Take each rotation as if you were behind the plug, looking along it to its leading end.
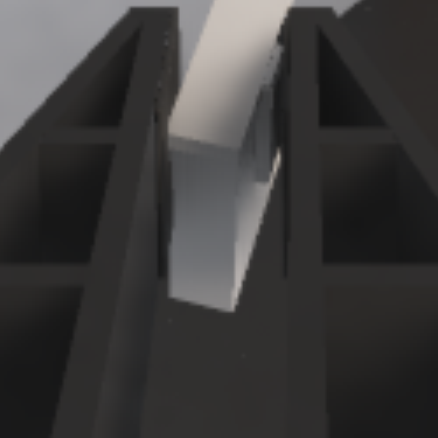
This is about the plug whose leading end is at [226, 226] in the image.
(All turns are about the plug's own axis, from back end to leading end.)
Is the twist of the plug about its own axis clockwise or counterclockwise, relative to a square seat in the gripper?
clockwise

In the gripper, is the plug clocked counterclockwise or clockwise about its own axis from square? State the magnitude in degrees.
14 deg clockwise
